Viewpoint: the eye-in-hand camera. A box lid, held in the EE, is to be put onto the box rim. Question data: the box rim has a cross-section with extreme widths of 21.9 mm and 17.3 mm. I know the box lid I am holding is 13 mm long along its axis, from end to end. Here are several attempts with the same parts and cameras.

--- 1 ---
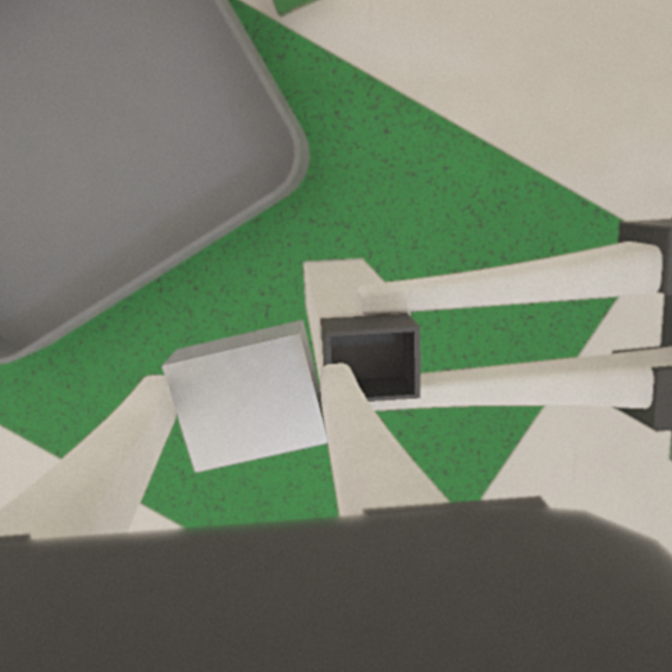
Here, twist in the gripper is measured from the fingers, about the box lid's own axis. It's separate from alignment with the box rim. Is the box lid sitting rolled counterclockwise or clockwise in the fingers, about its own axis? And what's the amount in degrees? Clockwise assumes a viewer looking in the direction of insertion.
11° counterclockwise

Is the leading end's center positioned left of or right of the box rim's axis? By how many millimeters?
26.8 mm left

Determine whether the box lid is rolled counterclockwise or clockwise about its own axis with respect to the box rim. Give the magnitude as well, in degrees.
11° counterclockwise

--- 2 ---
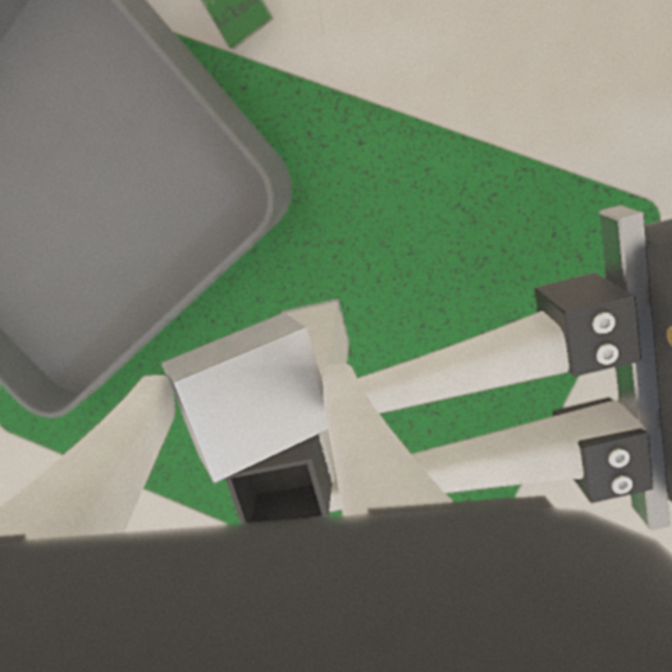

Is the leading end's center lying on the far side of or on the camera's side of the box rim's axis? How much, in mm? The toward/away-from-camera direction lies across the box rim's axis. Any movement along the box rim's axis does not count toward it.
31.4 mm to the camera's side

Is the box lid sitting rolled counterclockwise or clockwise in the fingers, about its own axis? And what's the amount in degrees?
14° counterclockwise

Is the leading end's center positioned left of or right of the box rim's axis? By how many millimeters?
15.2 mm left

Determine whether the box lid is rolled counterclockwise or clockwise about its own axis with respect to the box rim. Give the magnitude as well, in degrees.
2° counterclockwise

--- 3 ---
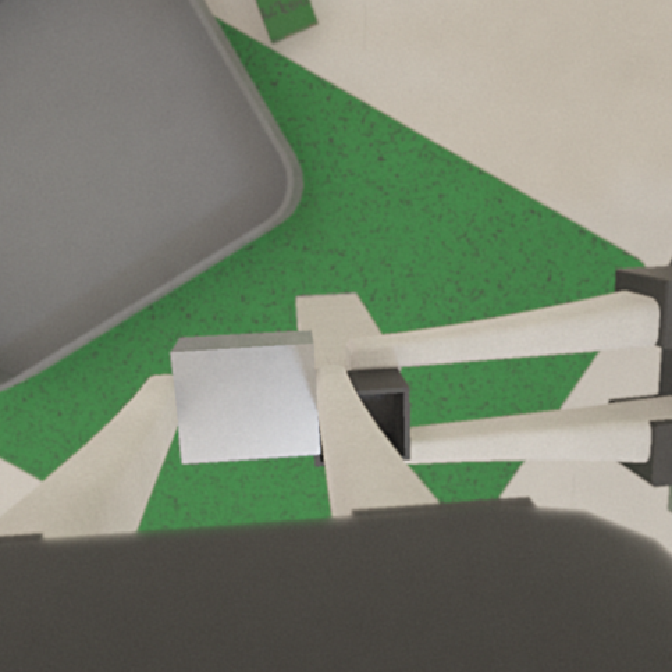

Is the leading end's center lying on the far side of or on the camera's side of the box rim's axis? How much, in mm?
13.2 mm to the camera's side

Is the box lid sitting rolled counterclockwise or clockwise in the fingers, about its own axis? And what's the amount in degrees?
0°

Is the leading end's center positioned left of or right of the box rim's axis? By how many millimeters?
23.2 mm left

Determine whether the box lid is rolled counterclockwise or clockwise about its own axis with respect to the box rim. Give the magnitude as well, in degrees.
0°

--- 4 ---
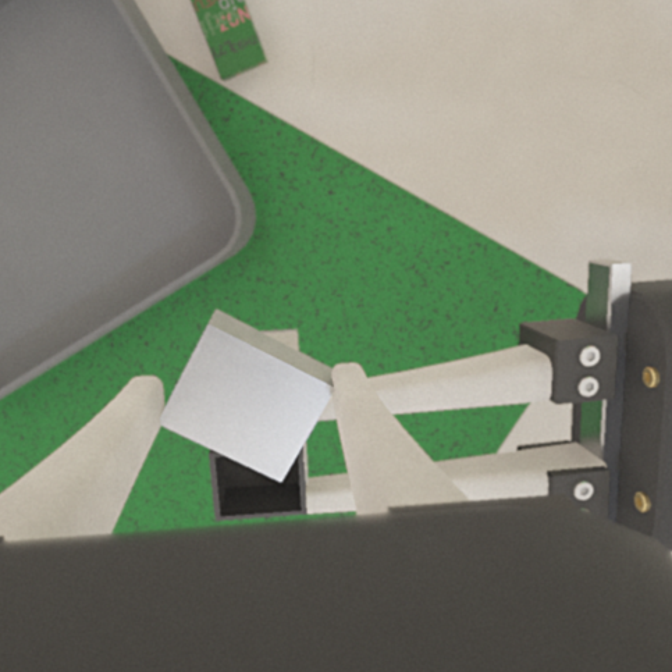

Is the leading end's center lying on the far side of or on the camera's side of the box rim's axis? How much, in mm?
26.7 mm to the camera's side

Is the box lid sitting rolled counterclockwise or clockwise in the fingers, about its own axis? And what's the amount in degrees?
32° clockwise

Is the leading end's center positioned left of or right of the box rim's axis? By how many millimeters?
4.3 mm left

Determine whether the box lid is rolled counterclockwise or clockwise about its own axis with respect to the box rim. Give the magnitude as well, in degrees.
32° clockwise

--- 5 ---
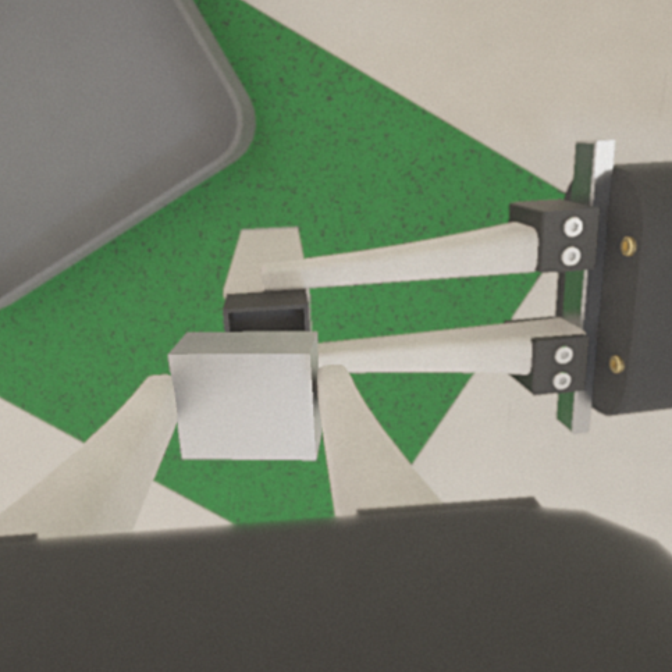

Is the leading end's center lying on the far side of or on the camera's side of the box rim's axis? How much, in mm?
0.4 mm to the camera's side

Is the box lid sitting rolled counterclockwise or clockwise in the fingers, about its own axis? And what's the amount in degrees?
0°

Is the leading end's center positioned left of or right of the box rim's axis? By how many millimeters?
2.3 mm left

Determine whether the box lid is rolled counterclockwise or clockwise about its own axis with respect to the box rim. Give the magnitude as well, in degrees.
0°

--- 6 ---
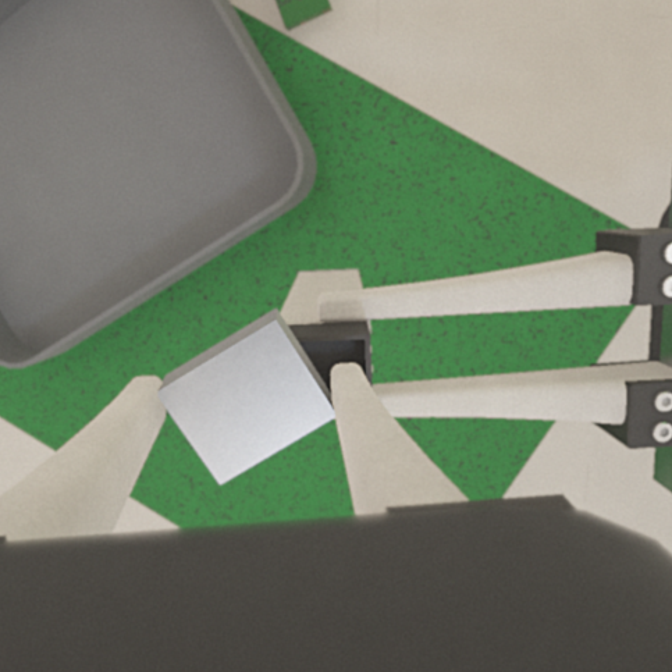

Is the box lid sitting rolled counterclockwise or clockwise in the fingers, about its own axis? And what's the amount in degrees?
28° counterclockwise

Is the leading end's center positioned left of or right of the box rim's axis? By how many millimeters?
15.0 mm left

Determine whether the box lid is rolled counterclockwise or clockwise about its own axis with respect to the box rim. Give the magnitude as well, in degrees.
28° counterclockwise

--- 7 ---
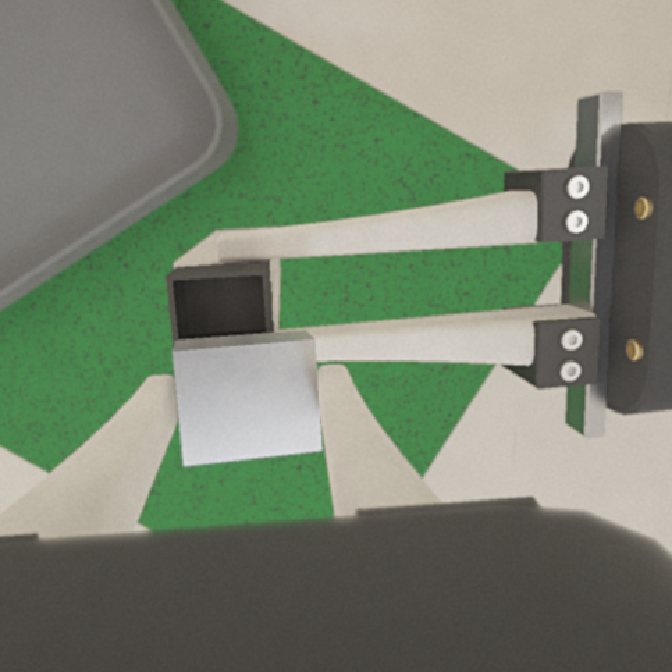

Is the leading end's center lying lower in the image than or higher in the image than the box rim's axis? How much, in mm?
15.0 mm lower

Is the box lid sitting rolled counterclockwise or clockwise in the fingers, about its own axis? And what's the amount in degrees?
0°

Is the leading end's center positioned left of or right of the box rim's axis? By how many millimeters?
5.4 mm right

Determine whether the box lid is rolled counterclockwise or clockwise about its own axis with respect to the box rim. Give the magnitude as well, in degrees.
0°

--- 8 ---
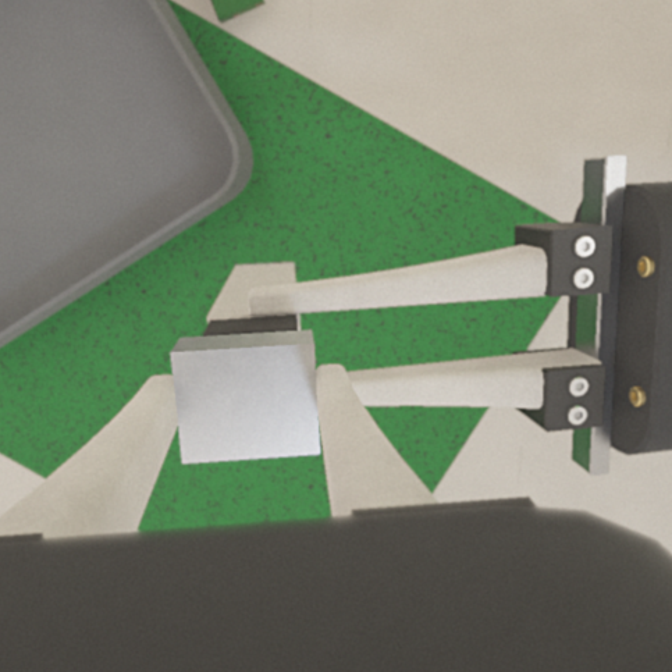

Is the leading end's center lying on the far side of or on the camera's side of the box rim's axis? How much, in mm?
0.0 mm

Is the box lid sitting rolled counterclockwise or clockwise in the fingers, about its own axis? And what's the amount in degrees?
0°

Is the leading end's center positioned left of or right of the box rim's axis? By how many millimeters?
0.0 mm

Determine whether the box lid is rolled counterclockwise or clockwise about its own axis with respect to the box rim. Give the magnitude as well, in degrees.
0°
